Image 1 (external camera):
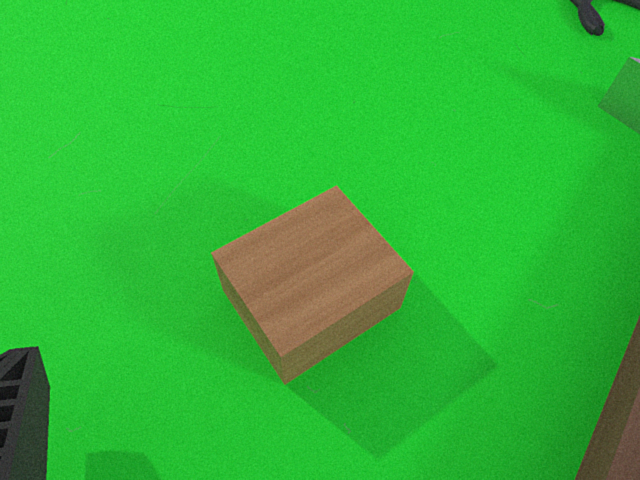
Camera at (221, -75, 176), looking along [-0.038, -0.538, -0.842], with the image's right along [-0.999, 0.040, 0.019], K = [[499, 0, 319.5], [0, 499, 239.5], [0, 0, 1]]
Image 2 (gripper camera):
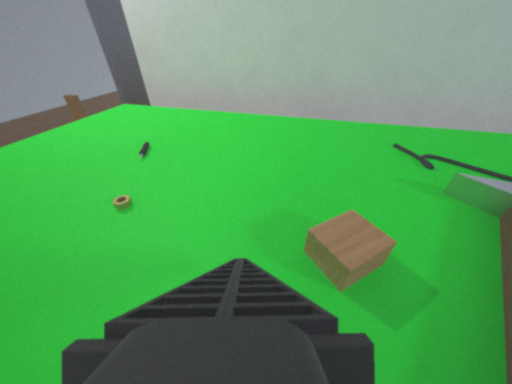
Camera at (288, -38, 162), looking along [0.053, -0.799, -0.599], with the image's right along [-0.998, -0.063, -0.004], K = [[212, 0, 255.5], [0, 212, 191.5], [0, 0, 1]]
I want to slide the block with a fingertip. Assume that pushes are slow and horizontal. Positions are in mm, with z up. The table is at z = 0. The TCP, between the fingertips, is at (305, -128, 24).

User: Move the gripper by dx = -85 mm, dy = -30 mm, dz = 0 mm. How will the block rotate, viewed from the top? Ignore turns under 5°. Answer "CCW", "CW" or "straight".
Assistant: straight

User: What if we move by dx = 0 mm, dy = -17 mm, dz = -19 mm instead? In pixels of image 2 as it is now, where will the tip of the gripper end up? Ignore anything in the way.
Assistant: (244, 262)

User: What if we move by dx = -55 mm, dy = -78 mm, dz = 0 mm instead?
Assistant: (304, 203)

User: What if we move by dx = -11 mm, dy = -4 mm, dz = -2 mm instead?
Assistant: (256, 265)

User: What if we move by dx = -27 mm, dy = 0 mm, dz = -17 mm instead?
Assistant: (276, 282)

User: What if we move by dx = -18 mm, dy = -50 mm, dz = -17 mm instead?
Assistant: (266, 233)

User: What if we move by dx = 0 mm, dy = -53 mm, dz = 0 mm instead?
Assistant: (247, 218)
